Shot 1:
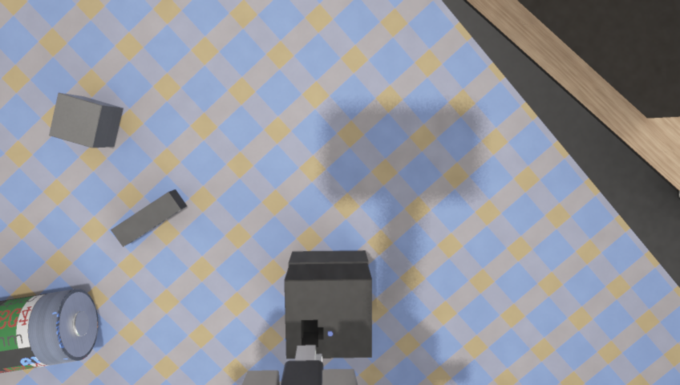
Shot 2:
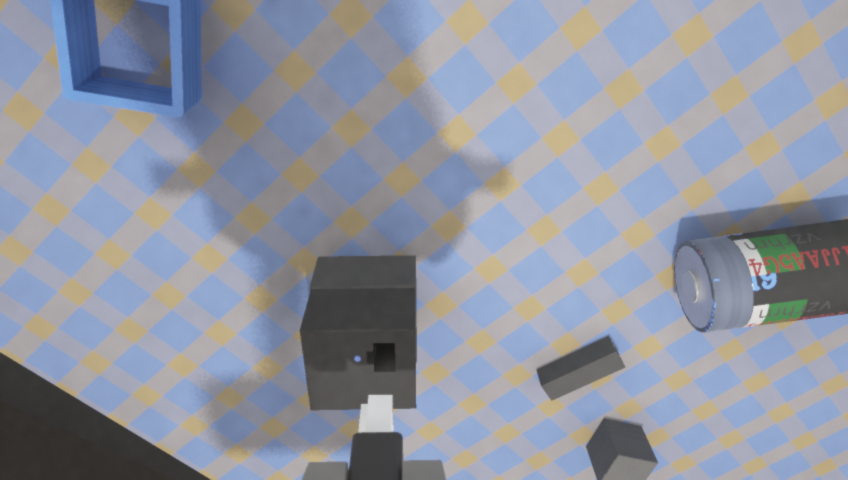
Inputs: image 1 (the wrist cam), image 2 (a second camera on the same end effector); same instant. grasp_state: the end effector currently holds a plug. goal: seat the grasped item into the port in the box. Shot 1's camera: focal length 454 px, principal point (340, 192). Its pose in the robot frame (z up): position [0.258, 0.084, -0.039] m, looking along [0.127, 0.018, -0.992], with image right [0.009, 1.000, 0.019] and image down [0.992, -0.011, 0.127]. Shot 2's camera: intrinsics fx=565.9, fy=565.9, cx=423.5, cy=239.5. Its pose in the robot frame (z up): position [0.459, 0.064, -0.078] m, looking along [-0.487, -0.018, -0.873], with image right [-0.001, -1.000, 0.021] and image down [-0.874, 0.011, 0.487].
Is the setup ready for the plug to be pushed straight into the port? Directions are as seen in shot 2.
Yes. It's lined up and straight, so push it straight in.
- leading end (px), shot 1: (306, 360)
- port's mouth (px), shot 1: (309, 333)
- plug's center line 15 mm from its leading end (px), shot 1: (304, 382)
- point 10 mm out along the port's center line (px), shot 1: (308, 345)
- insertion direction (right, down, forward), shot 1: [-0.02, -0.13, 0.99]
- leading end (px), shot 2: (381, 409)
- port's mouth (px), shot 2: (384, 357)
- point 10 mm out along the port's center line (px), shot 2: (383, 379)
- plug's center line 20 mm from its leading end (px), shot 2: (377, 468)
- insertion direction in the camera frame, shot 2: [-0.02, -0.49, 0.87]
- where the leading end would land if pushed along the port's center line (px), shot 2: (384, 357)
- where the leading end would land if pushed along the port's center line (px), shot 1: (309, 333)
